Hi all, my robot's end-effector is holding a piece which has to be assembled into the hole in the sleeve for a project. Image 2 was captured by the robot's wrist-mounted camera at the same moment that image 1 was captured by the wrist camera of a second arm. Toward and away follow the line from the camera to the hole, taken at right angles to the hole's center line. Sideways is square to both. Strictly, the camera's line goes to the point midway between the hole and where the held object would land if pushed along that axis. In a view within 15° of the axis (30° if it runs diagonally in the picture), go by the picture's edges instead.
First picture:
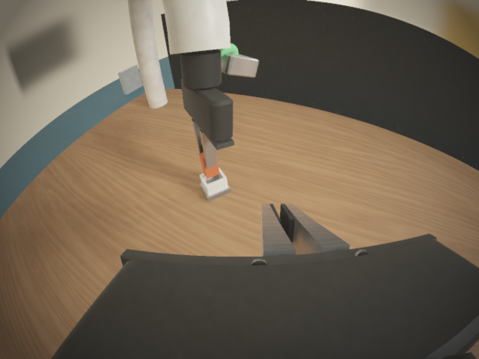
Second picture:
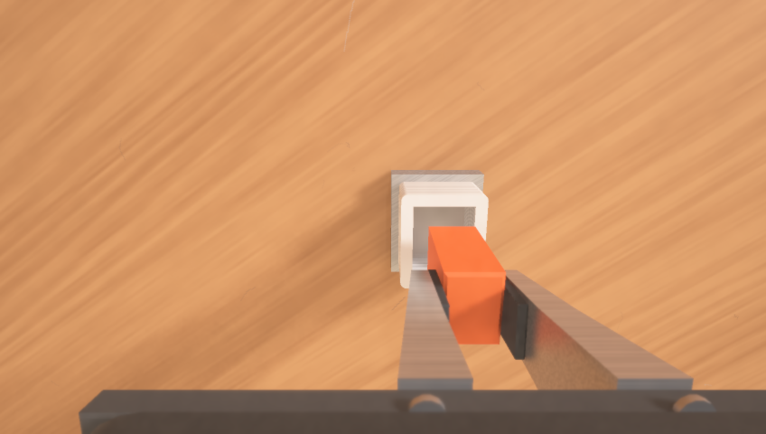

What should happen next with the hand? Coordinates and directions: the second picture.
It's lined up and straight, so guide it straight in.
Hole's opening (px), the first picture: (212, 176)
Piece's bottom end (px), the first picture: (211, 173)
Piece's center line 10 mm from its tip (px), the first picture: (210, 168)
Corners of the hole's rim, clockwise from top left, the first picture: (202, 175), (217, 169), (223, 177), (207, 184)
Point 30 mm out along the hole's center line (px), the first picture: (209, 161)
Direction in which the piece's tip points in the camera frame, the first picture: [0.05, 0.69, 0.72]
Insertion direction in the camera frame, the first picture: [0.05, 0.69, 0.72]
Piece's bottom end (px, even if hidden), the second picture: (450, 254)
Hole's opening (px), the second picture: (443, 243)
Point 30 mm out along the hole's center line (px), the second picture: (457, 279)
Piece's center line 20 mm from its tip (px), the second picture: (460, 280)
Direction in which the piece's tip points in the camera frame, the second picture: [0.00, -0.28, 0.96]
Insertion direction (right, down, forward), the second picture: [0.00, -0.29, 0.96]
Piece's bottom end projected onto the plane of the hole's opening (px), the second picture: (446, 246)
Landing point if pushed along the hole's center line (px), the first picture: (212, 177)
